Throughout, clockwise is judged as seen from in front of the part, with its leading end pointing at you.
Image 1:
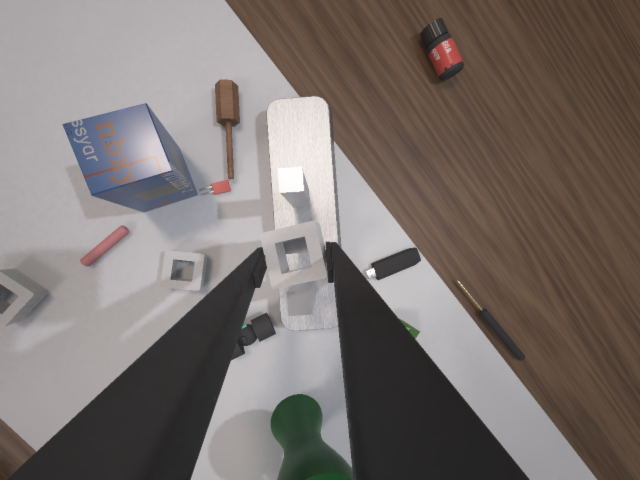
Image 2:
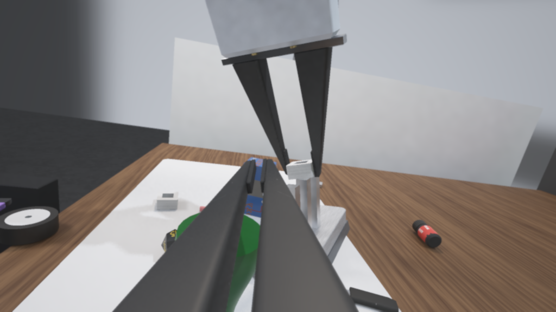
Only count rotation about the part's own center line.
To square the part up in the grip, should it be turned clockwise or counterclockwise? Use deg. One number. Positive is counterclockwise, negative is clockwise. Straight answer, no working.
9
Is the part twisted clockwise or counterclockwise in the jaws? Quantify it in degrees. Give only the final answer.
9 deg clockwise
